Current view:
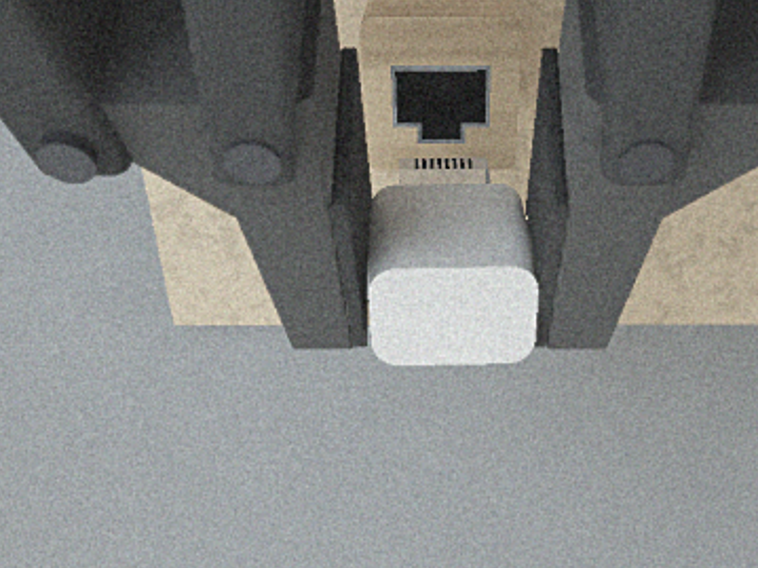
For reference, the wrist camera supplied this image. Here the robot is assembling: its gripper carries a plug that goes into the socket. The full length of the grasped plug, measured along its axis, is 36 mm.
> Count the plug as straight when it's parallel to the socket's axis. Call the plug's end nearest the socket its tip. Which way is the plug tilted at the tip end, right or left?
Left
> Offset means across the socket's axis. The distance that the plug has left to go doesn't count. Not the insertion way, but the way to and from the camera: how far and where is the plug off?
9.0 mm too far from the camera
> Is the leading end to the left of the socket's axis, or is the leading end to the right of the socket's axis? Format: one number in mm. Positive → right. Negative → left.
0.4
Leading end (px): [442, 181]
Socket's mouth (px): [441, 97]
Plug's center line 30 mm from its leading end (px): [451, 288]
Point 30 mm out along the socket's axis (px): [439, 186]
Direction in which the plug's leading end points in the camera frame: [-0.04, -0.62, 0.78]
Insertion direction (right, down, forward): [0.00, -0.62, 0.79]
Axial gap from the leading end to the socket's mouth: 6.5 mm
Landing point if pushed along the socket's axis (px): [443, 162]
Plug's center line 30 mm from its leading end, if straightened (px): [441, 288]
